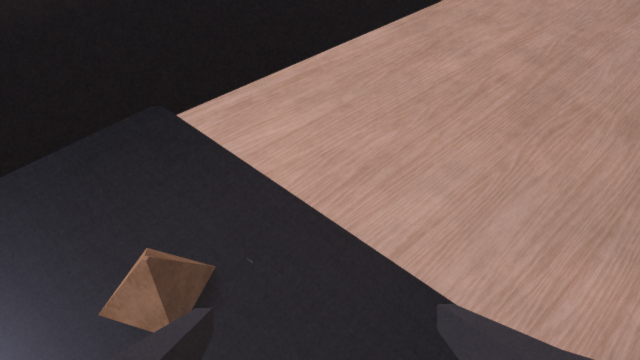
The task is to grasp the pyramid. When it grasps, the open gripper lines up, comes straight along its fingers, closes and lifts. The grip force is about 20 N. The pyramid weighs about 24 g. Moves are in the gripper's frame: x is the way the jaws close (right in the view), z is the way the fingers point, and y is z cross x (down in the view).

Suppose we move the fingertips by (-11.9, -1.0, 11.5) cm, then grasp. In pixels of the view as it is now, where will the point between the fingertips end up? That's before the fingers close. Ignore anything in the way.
(141, 250)

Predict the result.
It slips out of the fingers as they lift.
